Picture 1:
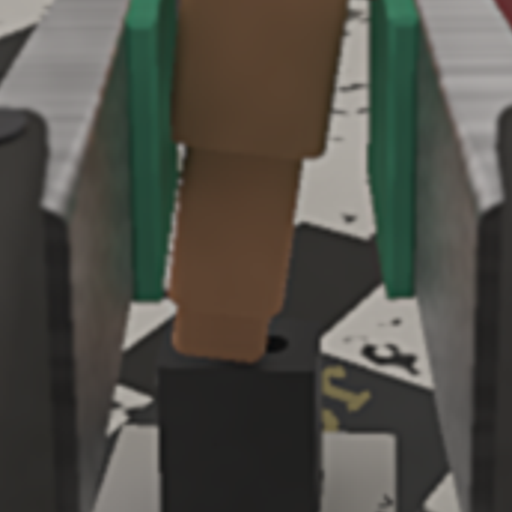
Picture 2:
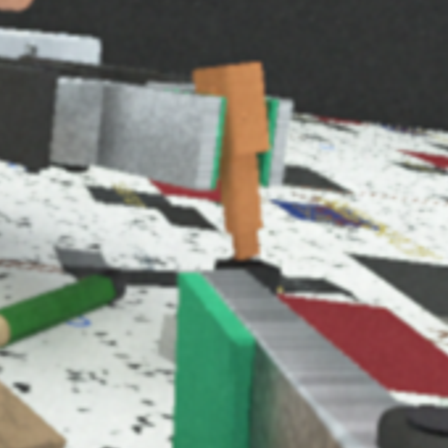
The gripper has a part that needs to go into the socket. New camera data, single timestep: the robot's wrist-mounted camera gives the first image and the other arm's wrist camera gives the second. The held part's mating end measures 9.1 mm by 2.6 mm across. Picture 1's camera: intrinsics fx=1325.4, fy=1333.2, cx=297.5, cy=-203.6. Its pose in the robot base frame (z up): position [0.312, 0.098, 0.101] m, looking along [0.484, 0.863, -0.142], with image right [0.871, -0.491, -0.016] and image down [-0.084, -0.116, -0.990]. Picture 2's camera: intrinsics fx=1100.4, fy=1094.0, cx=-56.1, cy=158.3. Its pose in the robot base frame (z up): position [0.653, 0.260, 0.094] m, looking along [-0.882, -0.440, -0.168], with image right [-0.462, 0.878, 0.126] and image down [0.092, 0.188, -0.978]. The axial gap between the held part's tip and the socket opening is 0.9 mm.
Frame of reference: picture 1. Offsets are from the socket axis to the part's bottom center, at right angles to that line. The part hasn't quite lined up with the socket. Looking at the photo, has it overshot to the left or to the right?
It has overshot to the left.
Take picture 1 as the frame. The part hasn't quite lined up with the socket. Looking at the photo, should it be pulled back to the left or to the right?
It should be pulled back to the right.
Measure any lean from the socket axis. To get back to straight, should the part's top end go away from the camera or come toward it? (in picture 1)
Away
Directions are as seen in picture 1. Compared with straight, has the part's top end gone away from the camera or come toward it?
Toward
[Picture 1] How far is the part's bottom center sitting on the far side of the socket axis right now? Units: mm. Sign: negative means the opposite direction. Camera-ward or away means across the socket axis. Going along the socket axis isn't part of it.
-2.3
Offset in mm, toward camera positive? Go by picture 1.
2.3 mm
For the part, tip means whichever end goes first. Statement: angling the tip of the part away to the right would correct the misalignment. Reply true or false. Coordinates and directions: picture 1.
true
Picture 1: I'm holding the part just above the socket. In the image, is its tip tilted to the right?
No
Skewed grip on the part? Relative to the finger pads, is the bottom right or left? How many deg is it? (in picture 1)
7° left
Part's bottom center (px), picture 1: (218, 348)
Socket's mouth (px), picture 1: (240, 343)
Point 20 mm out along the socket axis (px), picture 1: (235, 151)
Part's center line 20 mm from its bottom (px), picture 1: (240, 180)
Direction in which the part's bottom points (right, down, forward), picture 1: [-0.12, 0.92, 0.37]
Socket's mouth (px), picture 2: (248, 263)
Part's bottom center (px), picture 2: (247, 256)
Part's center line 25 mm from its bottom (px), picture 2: (237, 163)
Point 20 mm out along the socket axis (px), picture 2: (261, 189)
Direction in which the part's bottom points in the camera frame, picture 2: [0.12, 0.99, 0.05]
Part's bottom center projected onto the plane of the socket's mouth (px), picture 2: (246, 260)
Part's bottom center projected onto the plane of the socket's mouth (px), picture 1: (218, 357)
